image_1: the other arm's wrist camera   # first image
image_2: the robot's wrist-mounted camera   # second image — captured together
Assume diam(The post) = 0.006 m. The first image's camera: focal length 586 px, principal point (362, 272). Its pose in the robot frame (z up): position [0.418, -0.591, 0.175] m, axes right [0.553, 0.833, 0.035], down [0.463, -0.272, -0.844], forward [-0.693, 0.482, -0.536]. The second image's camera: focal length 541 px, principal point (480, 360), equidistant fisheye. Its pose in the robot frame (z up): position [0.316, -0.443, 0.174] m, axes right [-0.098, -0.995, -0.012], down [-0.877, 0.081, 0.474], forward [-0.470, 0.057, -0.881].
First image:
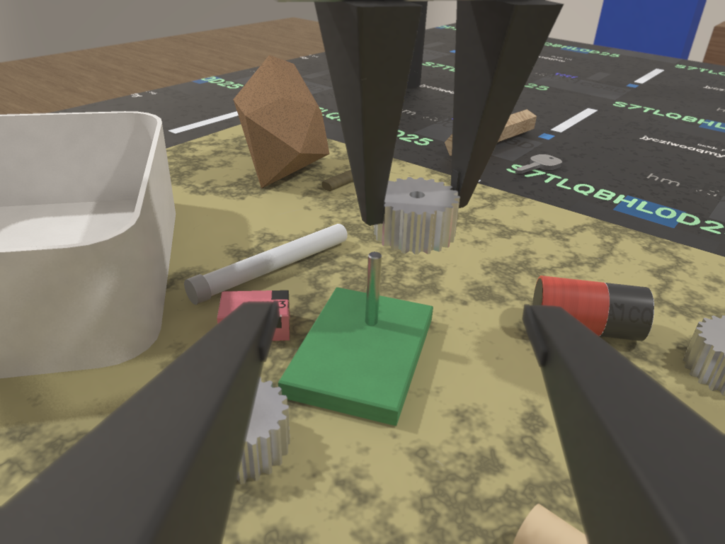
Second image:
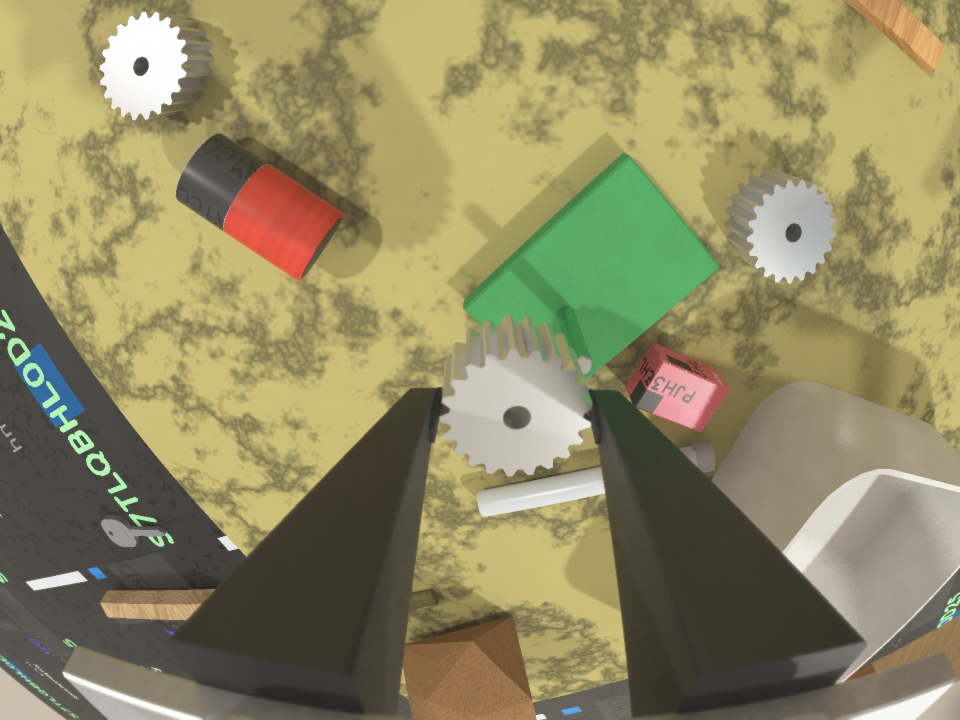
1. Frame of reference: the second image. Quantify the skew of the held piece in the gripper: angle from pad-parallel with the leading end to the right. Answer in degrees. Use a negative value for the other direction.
-3
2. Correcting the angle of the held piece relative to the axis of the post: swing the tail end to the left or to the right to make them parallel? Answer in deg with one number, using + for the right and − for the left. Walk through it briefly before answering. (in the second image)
Leading end at (511, 377)
10 mm back along its center line: (514, 397)
If it were straight, that would be at (513, 398)
The difference has a component of 1.3 px to the right
At about 4.07 px/mm, that's 1.3 / 4.07 = 0.3 mm
Its tail end leans asin(0.3 / 10) = 2° that way, so its leading end points to the left
Answer: -2
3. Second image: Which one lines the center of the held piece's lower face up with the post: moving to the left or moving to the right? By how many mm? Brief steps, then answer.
Leading end at (511, 377), post at (582, 366)
Gap along the axis ≈ 5.9 mm
Pushed straight on, it lands at (510, 366)
Its miss has a component of 70.5 px to the left
Scale that way ≈ 3.68 px/mm
Offset = 70.5 / 3.68 = 19.2 mm
Answer: Right, 19.2 mm
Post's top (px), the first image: (375, 254)
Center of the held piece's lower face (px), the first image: (414, 233)
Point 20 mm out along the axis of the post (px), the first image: (377, 212)
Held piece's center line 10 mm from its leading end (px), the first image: (415, 213)
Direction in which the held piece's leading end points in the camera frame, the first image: [-0.01, 0.83, 0.55]
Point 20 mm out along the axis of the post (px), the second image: (594, 406)
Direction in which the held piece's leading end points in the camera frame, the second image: [-0.02, -0.47, 0.88]
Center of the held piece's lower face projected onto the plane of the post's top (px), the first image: (413, 245)
